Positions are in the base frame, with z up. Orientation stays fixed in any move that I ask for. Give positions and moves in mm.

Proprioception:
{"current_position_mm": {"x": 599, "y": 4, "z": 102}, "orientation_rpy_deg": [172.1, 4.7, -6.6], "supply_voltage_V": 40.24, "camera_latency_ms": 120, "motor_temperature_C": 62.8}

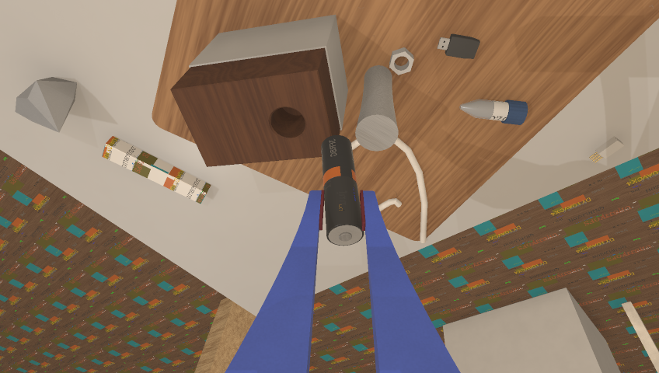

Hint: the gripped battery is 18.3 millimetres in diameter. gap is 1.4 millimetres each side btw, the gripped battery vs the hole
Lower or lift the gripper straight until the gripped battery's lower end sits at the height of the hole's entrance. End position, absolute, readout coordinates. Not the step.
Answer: {"x": 599, "y": 4, "z": 96}
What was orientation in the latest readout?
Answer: [172.1, 4.7, -6.6]
